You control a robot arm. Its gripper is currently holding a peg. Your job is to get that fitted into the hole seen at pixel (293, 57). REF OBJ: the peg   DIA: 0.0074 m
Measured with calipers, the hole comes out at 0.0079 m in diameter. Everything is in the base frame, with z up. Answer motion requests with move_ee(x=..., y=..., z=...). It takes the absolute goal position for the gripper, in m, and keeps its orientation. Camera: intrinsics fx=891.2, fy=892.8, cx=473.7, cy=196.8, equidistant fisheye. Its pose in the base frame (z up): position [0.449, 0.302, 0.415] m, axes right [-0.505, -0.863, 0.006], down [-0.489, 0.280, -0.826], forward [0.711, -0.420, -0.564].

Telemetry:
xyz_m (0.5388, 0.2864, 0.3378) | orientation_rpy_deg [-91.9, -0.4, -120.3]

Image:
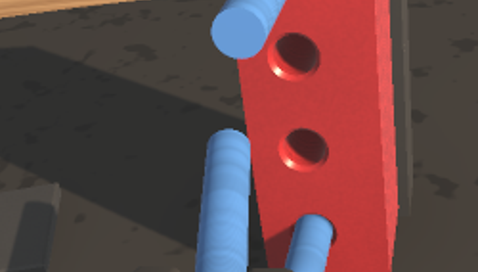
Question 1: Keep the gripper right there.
move_ee(x=0.5388, y=0.2864, z=0.3378)

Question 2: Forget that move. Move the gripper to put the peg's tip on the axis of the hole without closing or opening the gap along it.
move_ee(x=0.5337, y=0.2778, z=0.3484)
